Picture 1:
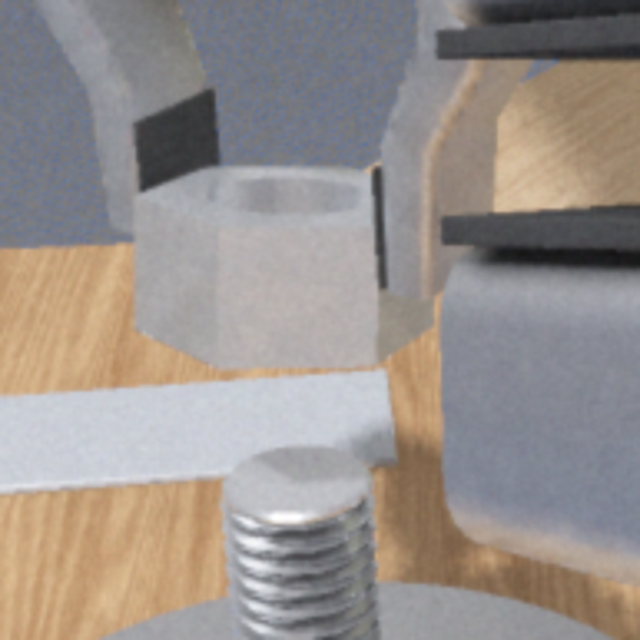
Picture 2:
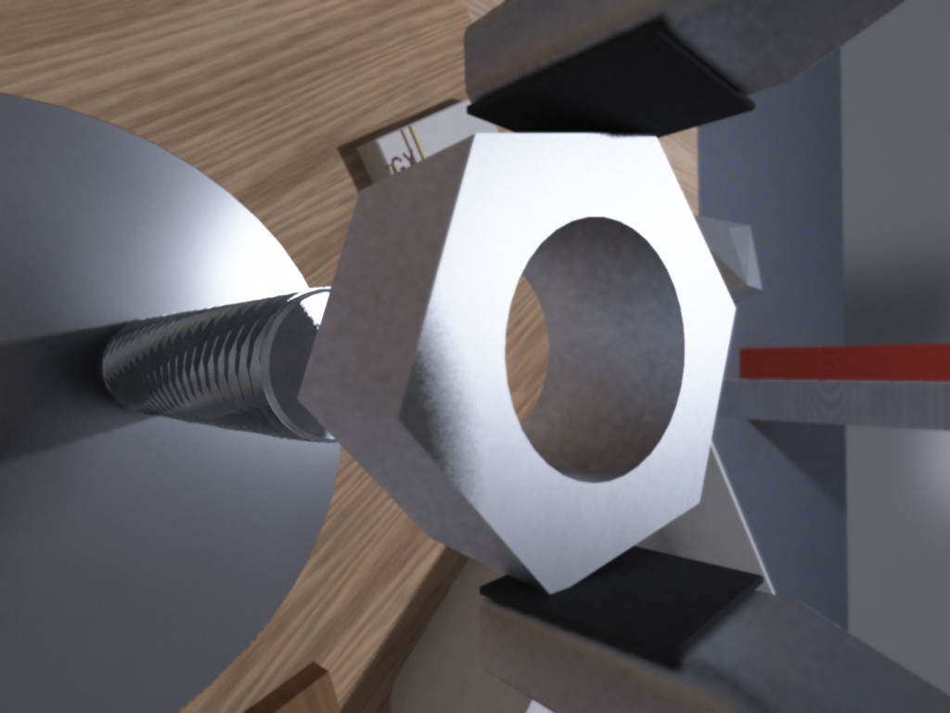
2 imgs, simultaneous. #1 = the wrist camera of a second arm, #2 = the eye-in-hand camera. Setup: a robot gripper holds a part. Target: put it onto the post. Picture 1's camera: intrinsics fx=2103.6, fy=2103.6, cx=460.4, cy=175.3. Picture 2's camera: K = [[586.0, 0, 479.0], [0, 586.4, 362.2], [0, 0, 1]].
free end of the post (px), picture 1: (296, 478)
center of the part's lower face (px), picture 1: (286, 329)
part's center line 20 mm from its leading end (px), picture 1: (288, 198)
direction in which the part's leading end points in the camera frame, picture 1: [-0.03, 0.98, 0.21]
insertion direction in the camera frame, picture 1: [0.04, 0.93, 0.35]
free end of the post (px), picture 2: (338, 365)
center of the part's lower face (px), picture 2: (475, 349)
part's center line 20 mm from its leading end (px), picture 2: (603, 350)
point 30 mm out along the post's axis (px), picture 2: (485, 364)
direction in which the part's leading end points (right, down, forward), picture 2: [-0.60, -0.02, 0.80]
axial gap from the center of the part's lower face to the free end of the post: 26.4 mm
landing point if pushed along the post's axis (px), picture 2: (349, 353)
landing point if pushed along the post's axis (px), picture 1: (297, 486)
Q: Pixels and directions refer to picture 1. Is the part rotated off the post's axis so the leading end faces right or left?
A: left
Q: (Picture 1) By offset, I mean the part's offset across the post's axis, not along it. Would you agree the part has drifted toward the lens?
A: Yes
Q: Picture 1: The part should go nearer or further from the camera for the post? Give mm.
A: Further, 2.6 mm.
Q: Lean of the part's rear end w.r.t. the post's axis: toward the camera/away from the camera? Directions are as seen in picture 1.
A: away
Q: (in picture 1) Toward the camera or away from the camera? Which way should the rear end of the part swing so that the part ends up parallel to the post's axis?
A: toward
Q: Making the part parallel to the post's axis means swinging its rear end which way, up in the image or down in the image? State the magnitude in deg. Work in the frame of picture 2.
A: up, 1 degree
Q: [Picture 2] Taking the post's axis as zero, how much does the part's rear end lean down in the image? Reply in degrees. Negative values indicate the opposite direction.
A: +1
